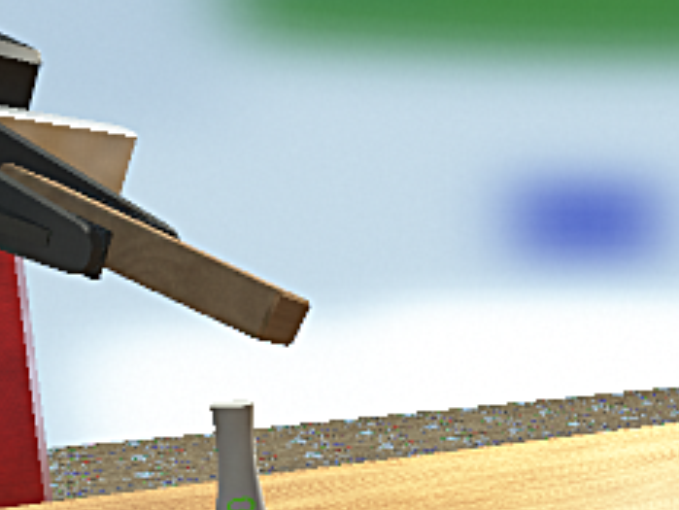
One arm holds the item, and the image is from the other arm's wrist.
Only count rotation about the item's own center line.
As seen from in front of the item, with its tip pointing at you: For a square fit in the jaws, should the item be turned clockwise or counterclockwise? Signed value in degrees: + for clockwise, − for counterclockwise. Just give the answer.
-13.7
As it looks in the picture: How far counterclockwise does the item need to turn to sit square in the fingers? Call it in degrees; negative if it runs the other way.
13.7
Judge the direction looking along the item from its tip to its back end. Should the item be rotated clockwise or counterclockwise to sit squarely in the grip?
Counterclockwise
